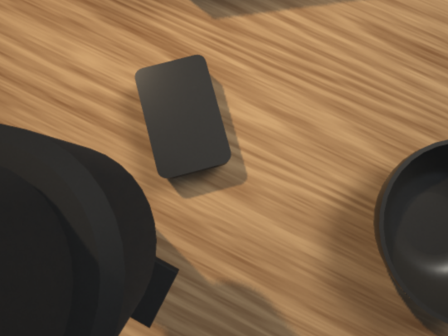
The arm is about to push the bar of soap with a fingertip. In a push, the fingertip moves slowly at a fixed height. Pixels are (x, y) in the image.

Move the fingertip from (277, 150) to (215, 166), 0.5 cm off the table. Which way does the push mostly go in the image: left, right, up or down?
left

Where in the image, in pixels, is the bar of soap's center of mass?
(183, 118)

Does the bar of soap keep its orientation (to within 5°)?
No
